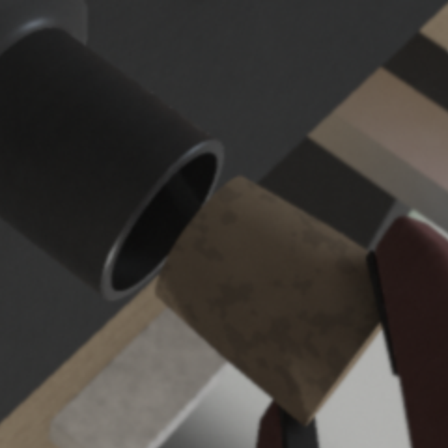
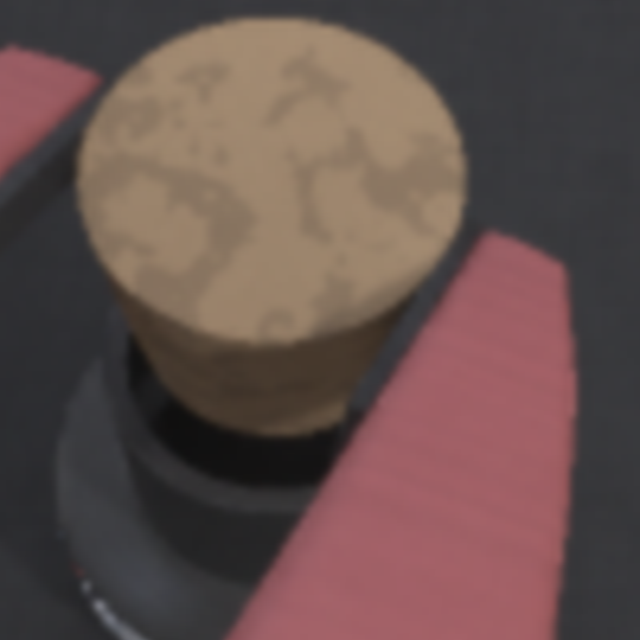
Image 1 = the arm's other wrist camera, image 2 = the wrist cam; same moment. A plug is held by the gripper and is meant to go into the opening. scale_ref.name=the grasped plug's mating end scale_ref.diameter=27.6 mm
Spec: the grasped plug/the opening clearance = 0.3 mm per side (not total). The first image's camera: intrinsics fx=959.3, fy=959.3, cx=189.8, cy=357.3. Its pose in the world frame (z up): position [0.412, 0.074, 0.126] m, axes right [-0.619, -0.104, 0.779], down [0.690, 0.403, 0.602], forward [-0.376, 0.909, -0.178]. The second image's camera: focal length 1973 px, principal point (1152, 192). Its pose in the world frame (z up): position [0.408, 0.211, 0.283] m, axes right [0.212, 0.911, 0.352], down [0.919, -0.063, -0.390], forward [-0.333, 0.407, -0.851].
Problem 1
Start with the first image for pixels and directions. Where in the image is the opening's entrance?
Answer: (165, 223)

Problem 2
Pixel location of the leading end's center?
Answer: (200, 238)

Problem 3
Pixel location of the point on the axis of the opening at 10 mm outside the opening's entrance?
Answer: (212, 258)

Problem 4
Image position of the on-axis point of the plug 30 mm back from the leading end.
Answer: (346, 345)

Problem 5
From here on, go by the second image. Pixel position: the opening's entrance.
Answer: (285, 351)

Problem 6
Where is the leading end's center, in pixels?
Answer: (284, 312)

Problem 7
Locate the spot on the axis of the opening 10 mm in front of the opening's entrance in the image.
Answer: (283, 317)

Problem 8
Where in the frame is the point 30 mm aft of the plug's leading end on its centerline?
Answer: (279, 187)

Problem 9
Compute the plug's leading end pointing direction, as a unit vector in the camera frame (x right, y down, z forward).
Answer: [-0.36, 0.40, 0.84]

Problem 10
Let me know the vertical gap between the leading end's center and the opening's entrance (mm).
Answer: 6.2 mm

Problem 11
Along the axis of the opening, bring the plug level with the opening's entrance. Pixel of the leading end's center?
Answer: (285, 333)

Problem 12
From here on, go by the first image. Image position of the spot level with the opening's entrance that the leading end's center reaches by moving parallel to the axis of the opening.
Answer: (172, 216)

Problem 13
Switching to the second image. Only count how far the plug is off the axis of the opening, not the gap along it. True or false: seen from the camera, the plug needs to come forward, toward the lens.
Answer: True

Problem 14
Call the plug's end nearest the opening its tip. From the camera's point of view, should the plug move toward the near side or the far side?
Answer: Toward the near side.

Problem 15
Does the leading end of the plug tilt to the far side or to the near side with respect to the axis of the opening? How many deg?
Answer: near side, 1°
